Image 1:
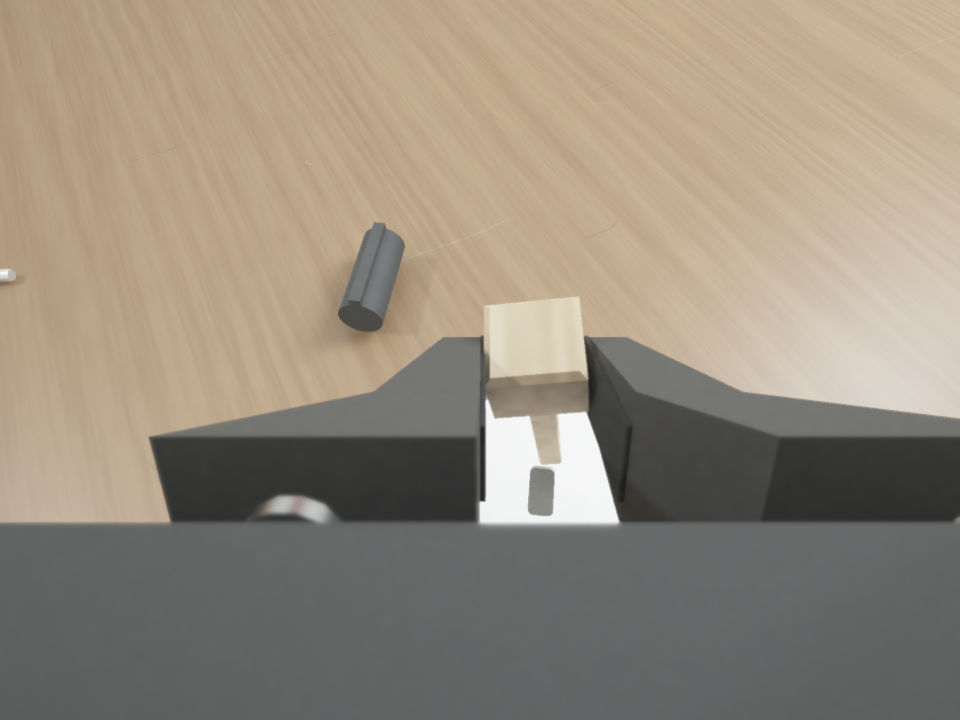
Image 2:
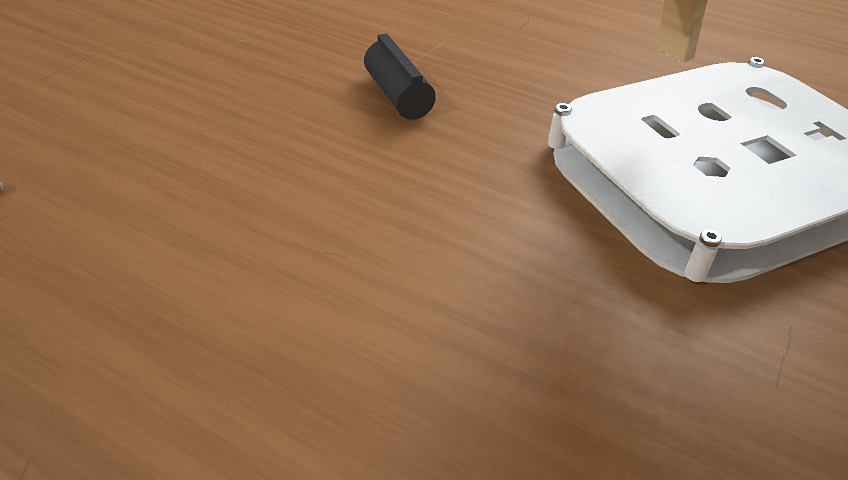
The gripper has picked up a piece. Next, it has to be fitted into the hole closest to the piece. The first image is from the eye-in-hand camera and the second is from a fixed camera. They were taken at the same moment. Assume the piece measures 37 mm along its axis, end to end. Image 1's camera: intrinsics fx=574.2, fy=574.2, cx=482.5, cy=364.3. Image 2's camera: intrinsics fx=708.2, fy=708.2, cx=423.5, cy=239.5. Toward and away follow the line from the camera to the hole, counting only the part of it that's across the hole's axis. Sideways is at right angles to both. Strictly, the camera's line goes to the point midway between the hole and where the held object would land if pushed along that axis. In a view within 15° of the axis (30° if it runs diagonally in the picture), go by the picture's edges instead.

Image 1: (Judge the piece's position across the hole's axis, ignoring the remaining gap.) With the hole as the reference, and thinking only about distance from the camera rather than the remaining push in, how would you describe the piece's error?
Further from the camera than the target
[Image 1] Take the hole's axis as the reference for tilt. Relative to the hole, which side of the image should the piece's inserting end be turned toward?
Left
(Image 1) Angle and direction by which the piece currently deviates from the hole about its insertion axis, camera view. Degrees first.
6° counterclockwise
